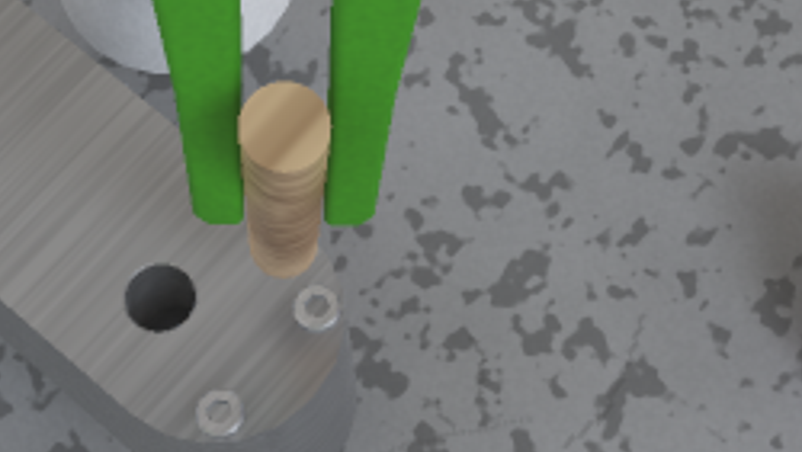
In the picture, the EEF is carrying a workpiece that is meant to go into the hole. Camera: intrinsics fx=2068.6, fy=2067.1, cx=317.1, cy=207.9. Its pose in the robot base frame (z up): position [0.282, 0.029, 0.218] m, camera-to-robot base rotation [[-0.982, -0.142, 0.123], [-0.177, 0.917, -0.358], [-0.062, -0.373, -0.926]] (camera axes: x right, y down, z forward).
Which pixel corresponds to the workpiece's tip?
(283, 244)
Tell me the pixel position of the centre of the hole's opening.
(159, 296)
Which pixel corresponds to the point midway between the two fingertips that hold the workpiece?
(283, 205)
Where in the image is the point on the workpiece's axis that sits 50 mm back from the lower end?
(284, 135)
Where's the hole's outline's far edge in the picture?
(150, 265)
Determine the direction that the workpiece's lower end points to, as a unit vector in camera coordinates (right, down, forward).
[-0.02, 0.17, 0.99]
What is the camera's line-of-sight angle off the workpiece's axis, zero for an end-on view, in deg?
9°
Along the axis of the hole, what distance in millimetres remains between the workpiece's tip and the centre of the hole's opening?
11.3 mm
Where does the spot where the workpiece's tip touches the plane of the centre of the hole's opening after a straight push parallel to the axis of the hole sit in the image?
(292, 285)
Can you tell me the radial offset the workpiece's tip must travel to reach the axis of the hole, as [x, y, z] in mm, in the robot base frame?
[12.7, 3.2, 0.0]
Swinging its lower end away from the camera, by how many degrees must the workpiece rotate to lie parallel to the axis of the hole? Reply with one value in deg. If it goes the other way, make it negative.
-13
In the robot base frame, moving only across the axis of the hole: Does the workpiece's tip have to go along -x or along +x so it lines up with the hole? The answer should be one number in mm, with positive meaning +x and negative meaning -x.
+12.7
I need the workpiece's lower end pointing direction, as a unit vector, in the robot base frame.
[0.11, -0.19, -0.97]
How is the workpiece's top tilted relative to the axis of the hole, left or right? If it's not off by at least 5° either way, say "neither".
neither
